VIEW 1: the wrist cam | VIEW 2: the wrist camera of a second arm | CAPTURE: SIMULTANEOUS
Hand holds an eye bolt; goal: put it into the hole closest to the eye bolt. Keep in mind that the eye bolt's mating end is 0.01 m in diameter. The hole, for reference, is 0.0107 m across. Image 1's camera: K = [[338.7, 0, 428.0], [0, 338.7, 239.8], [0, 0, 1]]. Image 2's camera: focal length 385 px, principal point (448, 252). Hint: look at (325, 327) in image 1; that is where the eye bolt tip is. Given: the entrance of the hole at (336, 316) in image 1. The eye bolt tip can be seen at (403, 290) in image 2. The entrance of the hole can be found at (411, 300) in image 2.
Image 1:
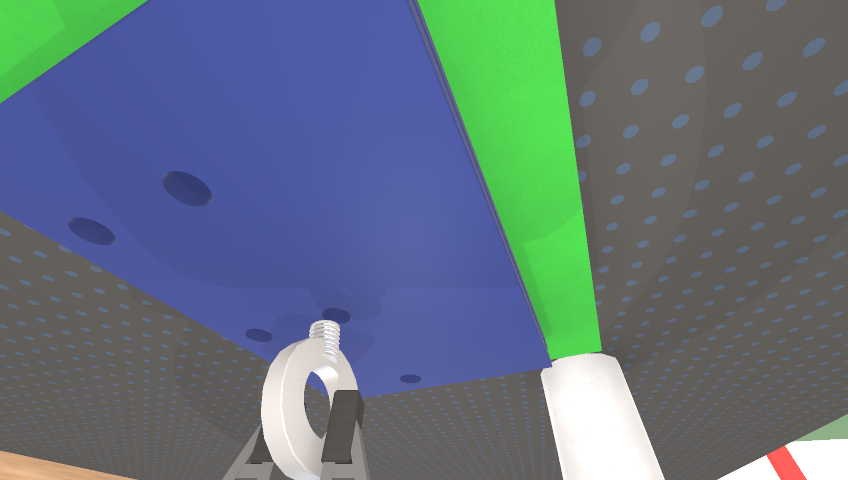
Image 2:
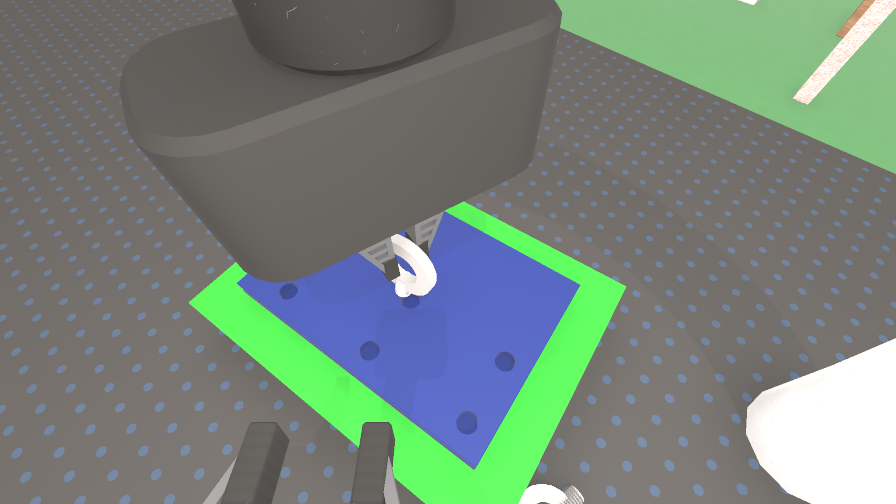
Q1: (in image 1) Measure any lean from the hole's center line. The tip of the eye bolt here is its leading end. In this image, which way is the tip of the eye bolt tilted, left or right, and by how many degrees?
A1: Left, 6.9 degrees
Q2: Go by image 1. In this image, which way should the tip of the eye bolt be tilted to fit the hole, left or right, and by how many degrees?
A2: Right, 6.9 degrees
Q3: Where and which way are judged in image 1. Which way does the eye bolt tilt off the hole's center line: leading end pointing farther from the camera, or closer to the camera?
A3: farther
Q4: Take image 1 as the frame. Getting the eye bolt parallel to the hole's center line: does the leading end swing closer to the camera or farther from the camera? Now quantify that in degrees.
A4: closer, 2.3 deg
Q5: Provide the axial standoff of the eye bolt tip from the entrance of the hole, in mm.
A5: 7 mm
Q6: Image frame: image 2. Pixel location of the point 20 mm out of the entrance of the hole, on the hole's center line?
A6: (408, 283)
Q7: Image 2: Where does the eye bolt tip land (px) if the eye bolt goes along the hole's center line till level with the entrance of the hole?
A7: (404, 295)
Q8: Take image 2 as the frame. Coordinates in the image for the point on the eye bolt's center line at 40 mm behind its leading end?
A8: (405, 247)
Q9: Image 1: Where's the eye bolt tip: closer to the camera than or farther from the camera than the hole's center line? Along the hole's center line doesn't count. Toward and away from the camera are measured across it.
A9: closer
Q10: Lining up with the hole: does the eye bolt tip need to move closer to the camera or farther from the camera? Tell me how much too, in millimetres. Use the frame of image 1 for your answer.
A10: farther, 4 mm
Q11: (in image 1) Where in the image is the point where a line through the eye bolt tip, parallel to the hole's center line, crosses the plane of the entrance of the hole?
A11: (329, 309)
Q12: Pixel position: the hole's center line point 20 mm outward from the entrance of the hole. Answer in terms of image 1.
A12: (324, 370)
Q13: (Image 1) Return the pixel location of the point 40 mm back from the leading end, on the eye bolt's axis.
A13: (312, 465)
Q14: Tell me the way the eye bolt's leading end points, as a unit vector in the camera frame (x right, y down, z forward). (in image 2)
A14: [-0.11, 0.60, 0.79]
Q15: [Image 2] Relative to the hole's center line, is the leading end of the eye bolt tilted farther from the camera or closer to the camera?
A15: closer
